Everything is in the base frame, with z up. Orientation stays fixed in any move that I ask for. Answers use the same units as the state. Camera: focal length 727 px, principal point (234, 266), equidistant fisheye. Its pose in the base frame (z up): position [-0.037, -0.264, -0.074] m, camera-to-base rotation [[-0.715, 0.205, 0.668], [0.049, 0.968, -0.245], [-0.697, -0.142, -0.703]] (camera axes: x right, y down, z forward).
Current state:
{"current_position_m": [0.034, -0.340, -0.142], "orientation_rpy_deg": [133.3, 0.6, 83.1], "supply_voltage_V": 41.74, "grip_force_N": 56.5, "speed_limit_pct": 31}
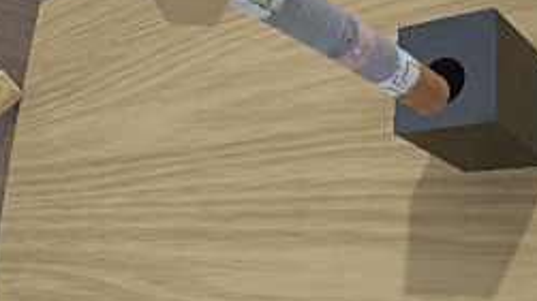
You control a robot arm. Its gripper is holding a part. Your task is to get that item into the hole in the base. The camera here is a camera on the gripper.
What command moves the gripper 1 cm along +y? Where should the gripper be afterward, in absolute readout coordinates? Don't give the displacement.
[0.034, -0.330, -0.142]
